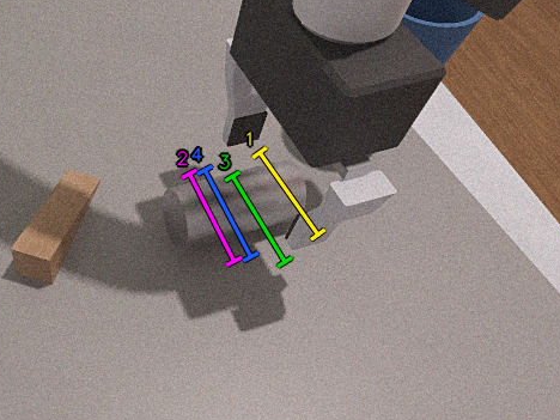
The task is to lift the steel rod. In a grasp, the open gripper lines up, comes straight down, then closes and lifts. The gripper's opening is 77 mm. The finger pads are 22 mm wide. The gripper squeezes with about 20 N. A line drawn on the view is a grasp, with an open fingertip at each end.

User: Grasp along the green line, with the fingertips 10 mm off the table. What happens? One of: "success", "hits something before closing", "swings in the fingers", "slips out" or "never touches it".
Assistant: success
